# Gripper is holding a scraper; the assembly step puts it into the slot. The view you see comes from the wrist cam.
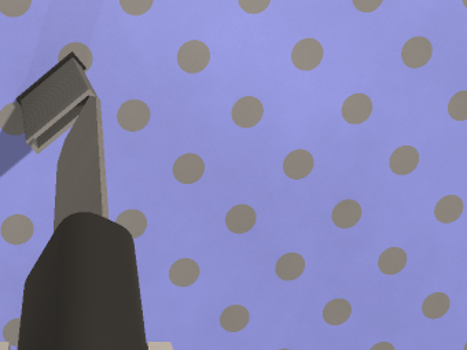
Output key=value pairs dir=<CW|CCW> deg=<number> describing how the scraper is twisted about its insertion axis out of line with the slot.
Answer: dir=CCW deg=24
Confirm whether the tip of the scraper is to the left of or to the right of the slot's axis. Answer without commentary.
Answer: right
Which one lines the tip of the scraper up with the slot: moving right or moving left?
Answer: left
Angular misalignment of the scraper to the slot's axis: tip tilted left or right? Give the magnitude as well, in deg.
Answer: right, 9°
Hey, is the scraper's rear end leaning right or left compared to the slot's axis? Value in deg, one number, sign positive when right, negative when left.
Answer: -9
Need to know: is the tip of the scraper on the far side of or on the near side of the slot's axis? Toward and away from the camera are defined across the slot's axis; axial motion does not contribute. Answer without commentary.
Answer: near side
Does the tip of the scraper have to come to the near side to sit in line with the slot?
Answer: no
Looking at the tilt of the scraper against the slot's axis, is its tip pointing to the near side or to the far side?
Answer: near side
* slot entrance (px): (63, 121)
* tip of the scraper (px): (78, 118)
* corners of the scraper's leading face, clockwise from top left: (90, 95), (92, 96), (66, 140), (64, 139)
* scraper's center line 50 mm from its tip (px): (78, 228)
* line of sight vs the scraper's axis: 26°
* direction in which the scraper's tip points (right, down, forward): [0.00, -0.37, 0.93]
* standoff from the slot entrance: 31.2 mm
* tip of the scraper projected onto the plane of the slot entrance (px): (66, 88)
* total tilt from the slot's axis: 11°
